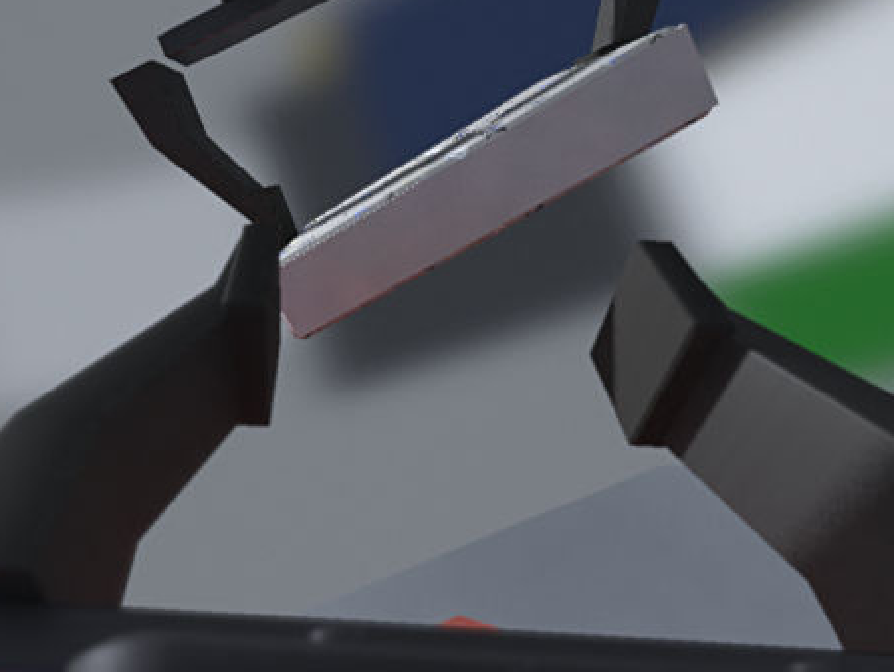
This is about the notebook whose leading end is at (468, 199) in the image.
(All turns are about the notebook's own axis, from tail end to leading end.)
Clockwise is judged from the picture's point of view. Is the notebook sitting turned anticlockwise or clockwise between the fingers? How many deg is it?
10 degrees anticlockwise
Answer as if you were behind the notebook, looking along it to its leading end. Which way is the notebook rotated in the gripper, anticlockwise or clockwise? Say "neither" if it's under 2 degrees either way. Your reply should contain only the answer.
Clockwise
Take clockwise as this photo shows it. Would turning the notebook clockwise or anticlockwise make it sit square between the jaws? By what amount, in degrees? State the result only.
10 degrees clockwise
